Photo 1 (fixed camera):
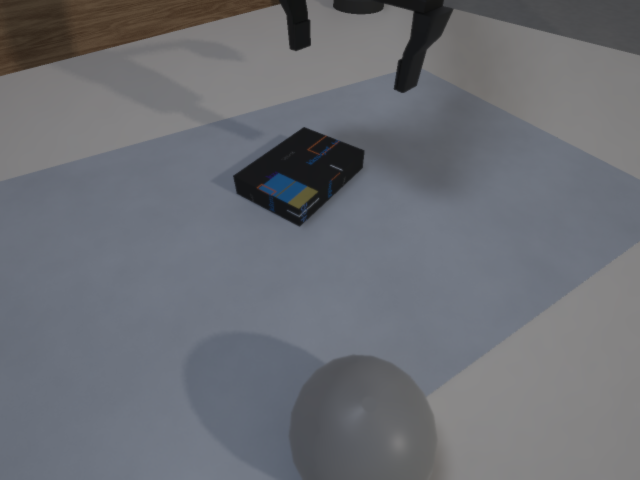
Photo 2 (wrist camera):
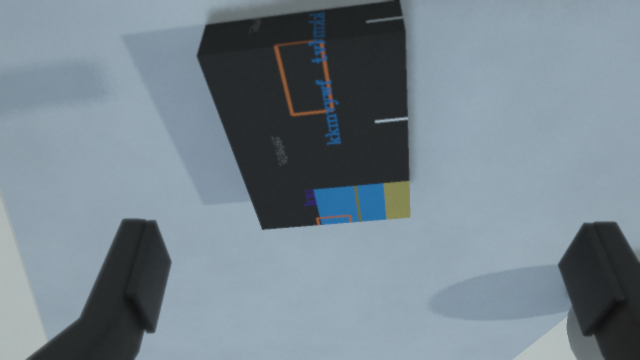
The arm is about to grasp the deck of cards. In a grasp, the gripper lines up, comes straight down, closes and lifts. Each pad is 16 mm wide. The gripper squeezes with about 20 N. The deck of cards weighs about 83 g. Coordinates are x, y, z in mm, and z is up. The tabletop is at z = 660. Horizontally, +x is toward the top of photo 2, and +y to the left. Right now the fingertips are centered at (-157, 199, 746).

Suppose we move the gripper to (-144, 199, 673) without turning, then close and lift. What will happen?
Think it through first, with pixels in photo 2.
Open fingertips: (208, 16) and (508, 17)
Their height above the table: 13 mm
Way in: clear.
The fingers overlap it by 5 mm from their tips.
They meet a corner or a slope.
That's too steep for friction to hold.
Answer: It slips out as the fingers close.

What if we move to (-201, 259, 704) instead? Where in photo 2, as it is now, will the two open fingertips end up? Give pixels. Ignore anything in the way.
(44, 214) and (307, 215)

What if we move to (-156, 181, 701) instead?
(264, 109) and (585, 110)

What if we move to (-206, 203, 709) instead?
(209, 234) and (472, 236)

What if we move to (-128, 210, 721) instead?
(107, 64) and (527, 66)

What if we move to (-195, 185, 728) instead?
(253, 266) and (552, 268)
